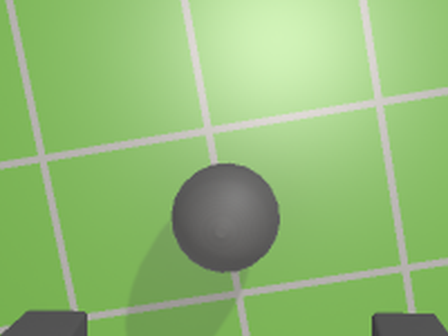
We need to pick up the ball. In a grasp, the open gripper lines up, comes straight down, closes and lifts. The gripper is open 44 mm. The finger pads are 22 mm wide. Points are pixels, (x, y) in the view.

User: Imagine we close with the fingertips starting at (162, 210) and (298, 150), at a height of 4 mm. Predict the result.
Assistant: It's held firmly, and lifts cleanly.
